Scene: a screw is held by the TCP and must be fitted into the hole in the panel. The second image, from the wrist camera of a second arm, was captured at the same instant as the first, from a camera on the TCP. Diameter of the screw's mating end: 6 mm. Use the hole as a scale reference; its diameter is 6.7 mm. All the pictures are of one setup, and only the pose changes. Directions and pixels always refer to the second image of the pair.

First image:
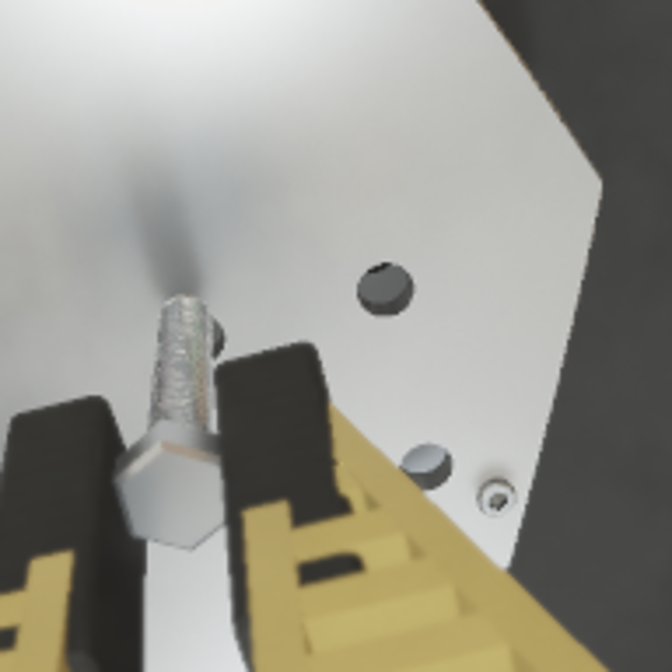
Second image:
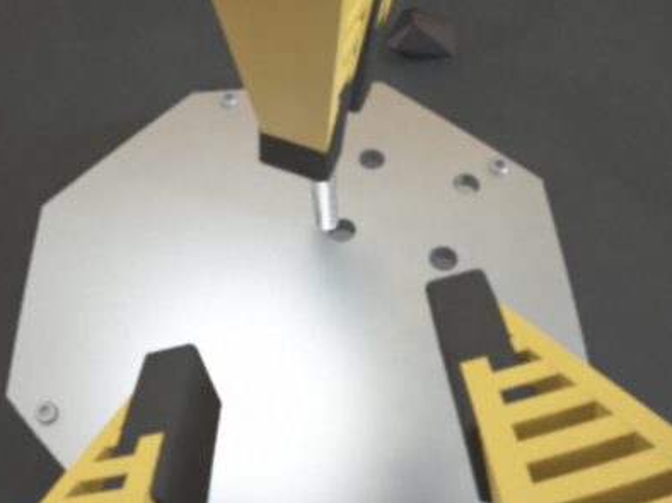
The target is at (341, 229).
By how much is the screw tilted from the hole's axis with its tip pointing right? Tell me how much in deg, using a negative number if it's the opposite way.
+1
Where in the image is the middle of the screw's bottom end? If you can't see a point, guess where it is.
(325, 220)

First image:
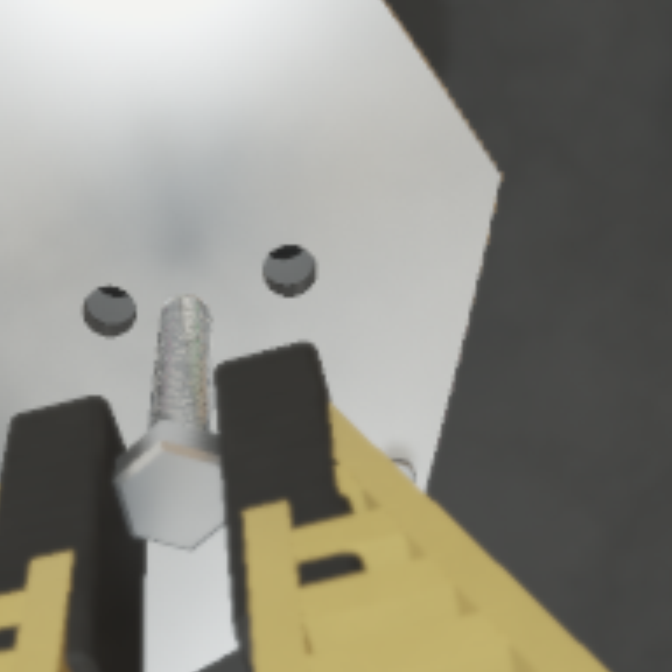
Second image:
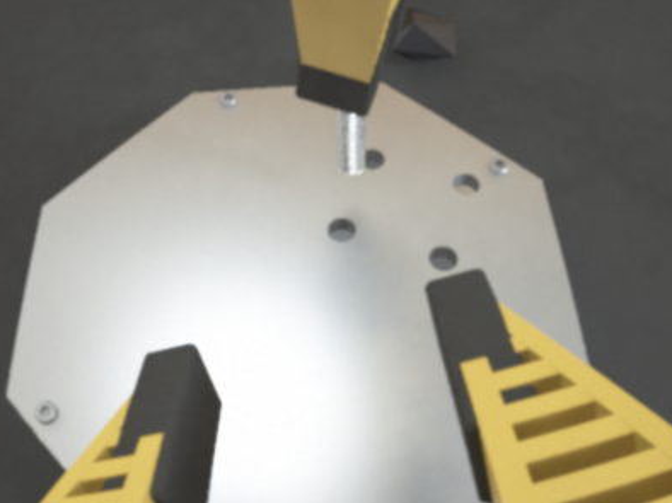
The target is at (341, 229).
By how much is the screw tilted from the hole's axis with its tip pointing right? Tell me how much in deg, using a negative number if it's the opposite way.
0
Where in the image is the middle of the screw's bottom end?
(351, 165)

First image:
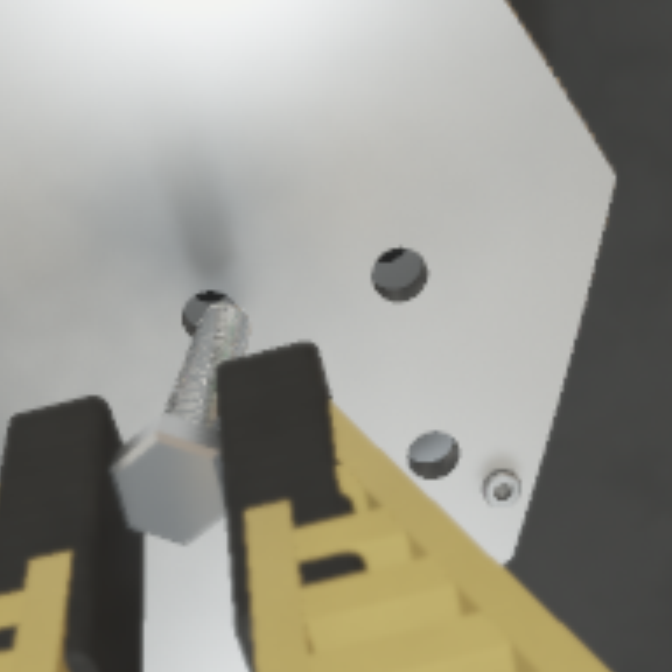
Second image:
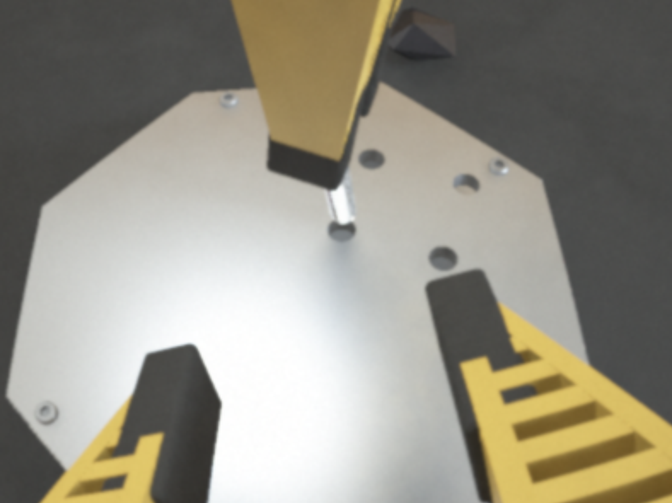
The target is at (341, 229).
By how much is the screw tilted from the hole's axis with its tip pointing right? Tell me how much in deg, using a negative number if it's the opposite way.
+5
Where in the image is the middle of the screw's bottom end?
(343, 212)

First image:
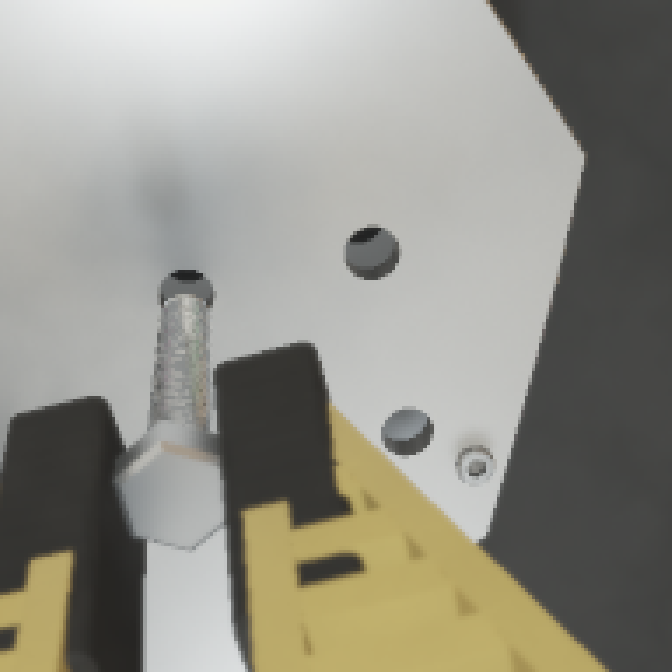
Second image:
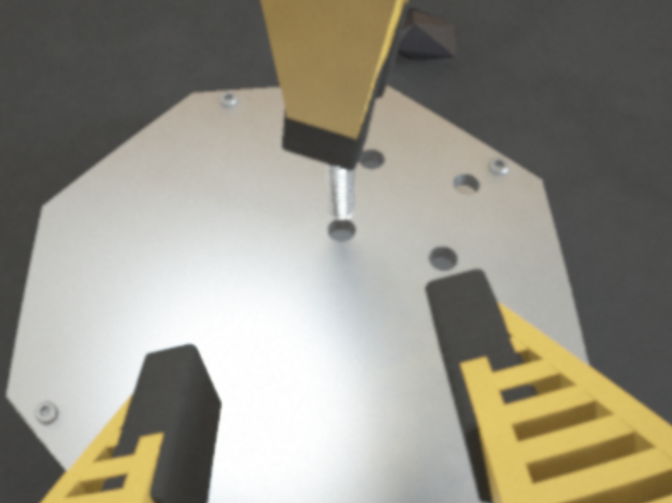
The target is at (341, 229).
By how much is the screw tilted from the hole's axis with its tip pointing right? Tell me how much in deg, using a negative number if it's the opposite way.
0
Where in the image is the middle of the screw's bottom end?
(341, 209)
